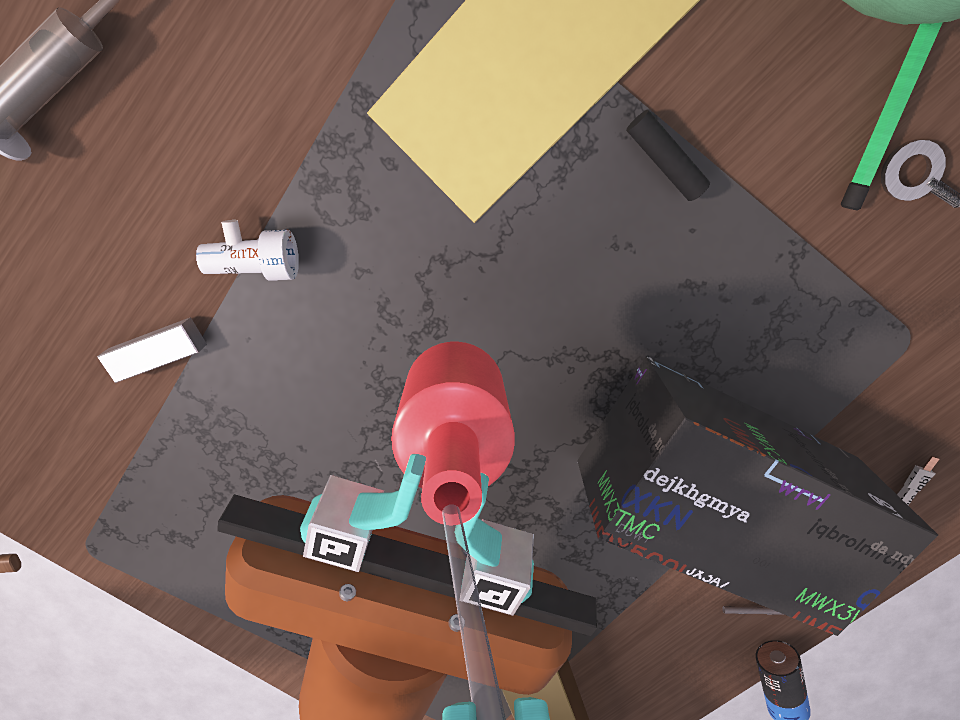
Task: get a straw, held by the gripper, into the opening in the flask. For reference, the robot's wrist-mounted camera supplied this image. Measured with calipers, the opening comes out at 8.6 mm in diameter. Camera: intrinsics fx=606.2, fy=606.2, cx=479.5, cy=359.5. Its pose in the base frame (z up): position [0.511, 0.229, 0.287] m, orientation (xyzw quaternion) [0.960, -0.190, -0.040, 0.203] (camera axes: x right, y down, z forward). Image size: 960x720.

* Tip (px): (451, 512)
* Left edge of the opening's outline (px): (433, 497)
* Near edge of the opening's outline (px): (452, 481)
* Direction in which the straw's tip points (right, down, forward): [-0.13, -0.23, 0.96]
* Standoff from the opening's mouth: 2.3 mm
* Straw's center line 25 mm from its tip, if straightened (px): (449, 578)
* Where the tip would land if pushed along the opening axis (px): (451, 507)

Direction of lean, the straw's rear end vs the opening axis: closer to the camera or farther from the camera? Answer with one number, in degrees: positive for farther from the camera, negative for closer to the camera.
-3

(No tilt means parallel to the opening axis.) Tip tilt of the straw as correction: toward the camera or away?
As correction, the tip should be tilted 3° toward the camera.

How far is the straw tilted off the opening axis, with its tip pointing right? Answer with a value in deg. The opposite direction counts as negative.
-6

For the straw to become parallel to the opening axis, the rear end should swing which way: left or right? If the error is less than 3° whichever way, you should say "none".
Left

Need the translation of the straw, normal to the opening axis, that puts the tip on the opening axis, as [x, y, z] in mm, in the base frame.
[1.1, 2.3, -0.4]

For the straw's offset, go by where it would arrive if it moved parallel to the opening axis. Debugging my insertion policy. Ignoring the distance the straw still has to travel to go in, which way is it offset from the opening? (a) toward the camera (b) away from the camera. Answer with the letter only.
b

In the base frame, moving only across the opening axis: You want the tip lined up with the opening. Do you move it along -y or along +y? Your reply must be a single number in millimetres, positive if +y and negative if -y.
+2.3

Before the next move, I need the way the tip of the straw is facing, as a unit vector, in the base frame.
[-0.19, -0.12, -0.97]

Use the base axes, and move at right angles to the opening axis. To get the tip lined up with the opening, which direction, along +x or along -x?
+x
